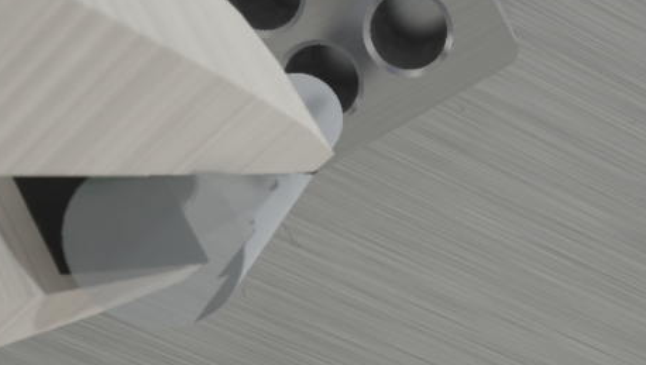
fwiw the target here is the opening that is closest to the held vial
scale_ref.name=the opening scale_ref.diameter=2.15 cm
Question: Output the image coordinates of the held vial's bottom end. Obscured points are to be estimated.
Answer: x=299, y=117
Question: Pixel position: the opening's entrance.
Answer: x=319, y=84
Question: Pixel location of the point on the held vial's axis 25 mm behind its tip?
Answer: x=278, y=135
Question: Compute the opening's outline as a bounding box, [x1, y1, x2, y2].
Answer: [281, 46, 357, 120]
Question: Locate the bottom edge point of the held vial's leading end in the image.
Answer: x=301, y=155
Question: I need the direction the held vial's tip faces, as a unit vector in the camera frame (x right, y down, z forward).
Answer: [-0.03, -0.27, 0.96]
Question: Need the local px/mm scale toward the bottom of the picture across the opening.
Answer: 3.5
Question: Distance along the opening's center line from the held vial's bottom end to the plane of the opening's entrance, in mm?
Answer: 39.8 mm
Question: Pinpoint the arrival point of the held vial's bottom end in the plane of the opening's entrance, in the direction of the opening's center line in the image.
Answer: x=327, y=79
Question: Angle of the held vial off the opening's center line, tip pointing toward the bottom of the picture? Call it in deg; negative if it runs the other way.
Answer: 7
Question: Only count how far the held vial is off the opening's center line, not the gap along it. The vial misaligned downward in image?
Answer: No
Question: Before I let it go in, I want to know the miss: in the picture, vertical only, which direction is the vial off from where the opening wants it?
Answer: Up
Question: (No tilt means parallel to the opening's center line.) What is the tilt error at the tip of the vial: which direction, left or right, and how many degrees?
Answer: Left, 2°
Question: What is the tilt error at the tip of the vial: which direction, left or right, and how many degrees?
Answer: Left, 2°
